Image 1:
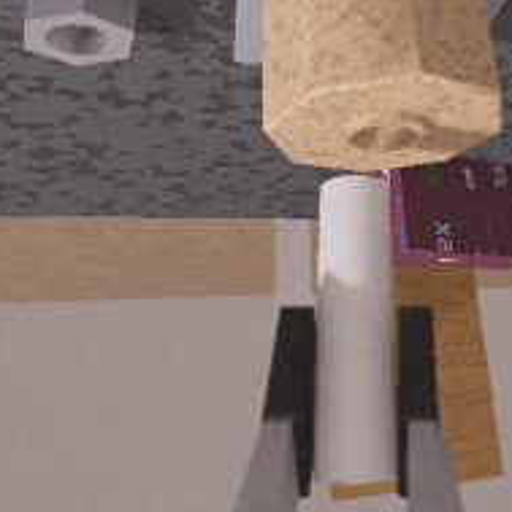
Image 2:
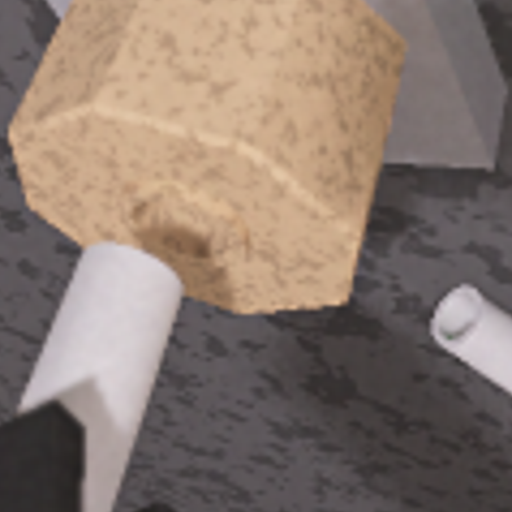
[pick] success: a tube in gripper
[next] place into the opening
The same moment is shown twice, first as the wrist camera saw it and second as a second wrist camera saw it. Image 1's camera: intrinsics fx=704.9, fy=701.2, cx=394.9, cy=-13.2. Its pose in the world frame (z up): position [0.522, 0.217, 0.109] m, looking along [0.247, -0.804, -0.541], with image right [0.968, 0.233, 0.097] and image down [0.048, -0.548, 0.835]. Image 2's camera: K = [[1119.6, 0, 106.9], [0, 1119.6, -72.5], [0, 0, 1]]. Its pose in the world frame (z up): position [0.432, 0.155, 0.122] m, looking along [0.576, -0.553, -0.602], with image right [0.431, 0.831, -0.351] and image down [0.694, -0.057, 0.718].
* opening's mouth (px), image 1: (382,137)
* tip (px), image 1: (355,188)
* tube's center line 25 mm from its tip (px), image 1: (355,316)
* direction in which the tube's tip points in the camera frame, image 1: [-0.04, -0.80, 0.60]
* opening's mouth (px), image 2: (179,230)
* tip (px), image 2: (131,275)
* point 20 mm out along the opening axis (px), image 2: (132,362)
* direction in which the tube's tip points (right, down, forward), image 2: [0.34, -0.66, 0.67]
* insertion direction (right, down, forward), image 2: [0.35, -0.72, 0.60]
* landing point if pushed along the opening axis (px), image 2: (158,203)
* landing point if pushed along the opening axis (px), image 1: (351,138)
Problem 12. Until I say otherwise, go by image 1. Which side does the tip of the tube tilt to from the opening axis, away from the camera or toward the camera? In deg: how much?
away, 4°
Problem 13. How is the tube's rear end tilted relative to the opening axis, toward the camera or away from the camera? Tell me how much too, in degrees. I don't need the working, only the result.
toward, 4°
